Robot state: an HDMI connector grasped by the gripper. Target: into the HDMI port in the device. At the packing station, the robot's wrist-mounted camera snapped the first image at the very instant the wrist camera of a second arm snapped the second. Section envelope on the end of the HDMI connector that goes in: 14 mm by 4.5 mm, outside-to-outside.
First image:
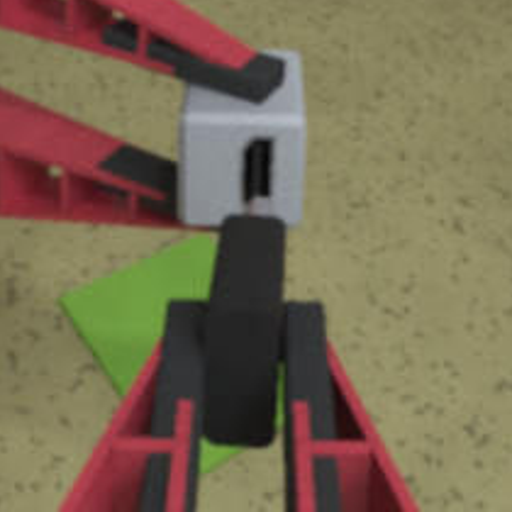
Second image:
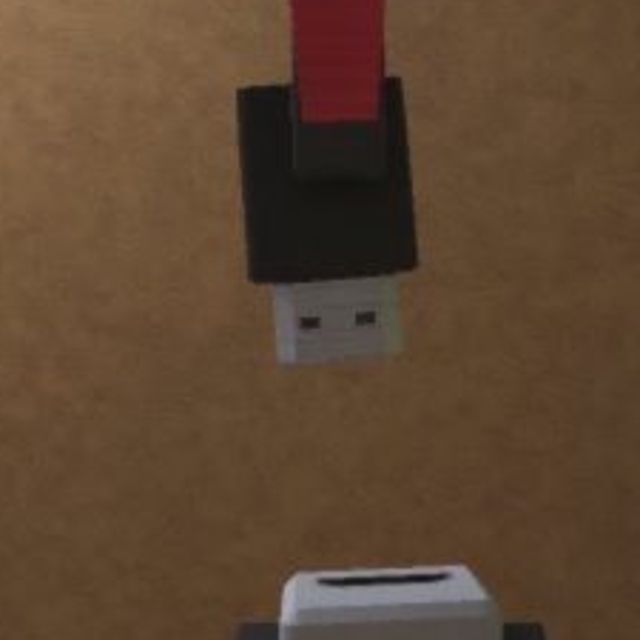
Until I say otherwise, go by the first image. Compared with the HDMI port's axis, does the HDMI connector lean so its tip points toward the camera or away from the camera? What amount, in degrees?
Away, 3°
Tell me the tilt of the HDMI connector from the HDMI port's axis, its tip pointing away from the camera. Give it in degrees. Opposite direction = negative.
3
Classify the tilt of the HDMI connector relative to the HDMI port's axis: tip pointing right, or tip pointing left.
Right
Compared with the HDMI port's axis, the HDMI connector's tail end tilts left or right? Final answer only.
Left
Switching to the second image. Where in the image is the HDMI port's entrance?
(383, 580)
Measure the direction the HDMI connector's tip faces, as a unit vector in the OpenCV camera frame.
[0.08, 0.99, -0.07]
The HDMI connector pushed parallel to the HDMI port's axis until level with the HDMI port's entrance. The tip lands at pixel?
(346, 582)
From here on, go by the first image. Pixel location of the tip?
(256, 239)
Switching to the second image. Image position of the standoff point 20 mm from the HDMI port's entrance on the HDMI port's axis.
(378, 395)
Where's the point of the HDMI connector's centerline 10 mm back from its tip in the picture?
(333, 269)
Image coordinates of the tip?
(340, 358)
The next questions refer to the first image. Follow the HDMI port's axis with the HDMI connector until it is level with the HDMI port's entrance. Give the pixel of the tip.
(257, 154)
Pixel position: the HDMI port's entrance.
(256, 175)
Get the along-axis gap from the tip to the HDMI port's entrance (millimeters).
24.2 mm
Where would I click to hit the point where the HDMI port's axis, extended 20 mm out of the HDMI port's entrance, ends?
(256, 246)
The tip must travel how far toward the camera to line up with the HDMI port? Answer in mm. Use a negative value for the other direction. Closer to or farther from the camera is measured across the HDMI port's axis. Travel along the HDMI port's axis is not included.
-4.1
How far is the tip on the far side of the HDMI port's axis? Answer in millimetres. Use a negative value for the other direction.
-4.1
